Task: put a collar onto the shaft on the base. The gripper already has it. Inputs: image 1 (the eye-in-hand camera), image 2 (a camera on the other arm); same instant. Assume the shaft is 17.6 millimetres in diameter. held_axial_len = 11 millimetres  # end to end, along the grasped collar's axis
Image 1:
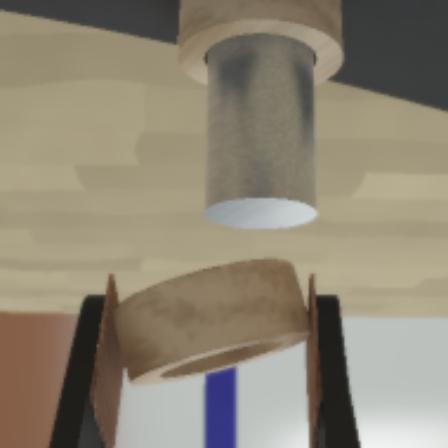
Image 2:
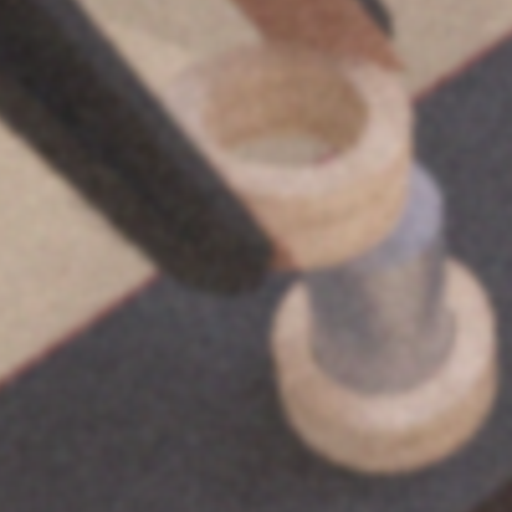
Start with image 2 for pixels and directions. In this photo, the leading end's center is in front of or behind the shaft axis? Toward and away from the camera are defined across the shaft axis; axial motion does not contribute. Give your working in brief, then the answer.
Image 2: leading end at (284, 189), shaft at (366, 211)
Image 1: leading end at (203, 290), shaft at (260, 214)
Let g be the gap along the axis, d the offset away from image 2's camera, and s the offset to the right in image 2
s ≈ -8.9 mm
In image 2 it looks 3.7 mm out along the axis: 0.58 g + 0.81 d + 0.02 s = 3.7
In image 1 it looks 11.1 mm out along the axis: 0.96 g - 0.14 d + 0.23 s = 11.1
Solving: g = 13.0 mm, d = -4.5 mm
=> in front
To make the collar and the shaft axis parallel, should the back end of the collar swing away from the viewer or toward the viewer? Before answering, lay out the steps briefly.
If it were straight, the collar would be seen about 36° from end-on
It's seen about 50° from end-on
Its back end leans 50 - 36 = 14° away from the viewer, so its leading end points toward the viewer
=> toward
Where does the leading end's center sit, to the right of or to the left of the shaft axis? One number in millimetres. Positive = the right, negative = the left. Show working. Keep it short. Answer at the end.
Leading end at (284, 189), shaft at (366, 211)
Gap along the axis ≈ 13.0 mm
Pushed straight on, it lands at (296, 254)
Its miss has a component of 76.1 px to the left
Scale that way ≈ 8.56 px/mm
Offset = 76.1 / 8.56 = 8.9 mm
=> -8.9
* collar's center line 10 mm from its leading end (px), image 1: (221, 355)
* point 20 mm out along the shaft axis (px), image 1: (260, 342)
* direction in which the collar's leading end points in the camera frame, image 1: [-0.27, -0.94, 0.19]
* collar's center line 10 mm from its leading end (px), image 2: (285, 119)
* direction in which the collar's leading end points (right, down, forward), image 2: [-0.08, 0.80, 0.59]
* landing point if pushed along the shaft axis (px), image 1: (204, 205)
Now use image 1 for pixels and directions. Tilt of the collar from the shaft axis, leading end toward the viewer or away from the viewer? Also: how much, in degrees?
1° away
